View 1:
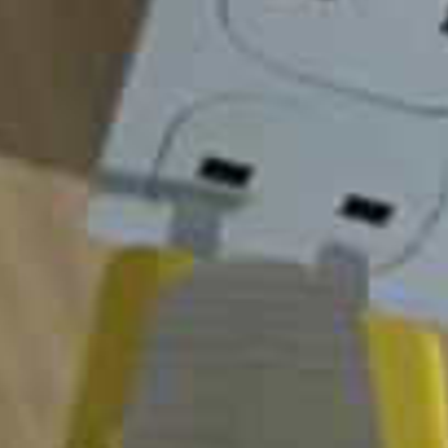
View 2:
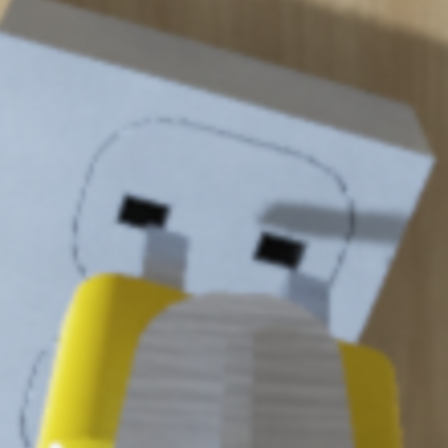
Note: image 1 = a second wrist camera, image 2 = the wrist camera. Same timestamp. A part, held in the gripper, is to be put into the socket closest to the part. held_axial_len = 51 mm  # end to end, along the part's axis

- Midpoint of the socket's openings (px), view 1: (296, 191)
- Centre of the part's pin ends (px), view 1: (269, 230)
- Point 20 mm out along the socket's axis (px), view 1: (287, 300)
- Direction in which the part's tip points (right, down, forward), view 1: [0.03, -0.56, 0.83]
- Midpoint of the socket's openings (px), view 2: (212, 233)
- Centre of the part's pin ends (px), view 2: (235, 261)
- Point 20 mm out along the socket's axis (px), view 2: (213, 300)
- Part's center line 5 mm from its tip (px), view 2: (234, 282)
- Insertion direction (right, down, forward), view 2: [-0.03, -0.41, 0.91]
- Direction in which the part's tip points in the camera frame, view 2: [0.03, -0.56, 0.83]
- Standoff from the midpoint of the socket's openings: 8.1 mm
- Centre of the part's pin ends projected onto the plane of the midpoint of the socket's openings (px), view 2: (234, 235)
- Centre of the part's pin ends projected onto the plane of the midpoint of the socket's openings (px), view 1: (273, 188)
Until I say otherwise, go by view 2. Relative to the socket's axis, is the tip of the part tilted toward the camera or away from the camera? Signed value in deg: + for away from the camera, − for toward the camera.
-10
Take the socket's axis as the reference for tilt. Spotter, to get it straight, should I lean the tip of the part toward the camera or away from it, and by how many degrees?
Away from the camera, 10°
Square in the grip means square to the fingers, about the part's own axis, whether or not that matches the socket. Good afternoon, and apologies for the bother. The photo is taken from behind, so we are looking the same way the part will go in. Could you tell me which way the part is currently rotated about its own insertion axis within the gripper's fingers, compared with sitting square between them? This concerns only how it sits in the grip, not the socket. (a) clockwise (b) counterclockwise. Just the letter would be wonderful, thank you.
a
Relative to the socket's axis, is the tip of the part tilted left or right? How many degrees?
Right, 3°
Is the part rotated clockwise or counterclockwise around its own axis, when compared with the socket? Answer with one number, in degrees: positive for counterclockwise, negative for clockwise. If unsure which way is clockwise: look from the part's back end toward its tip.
-3
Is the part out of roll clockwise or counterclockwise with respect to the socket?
Clockwise
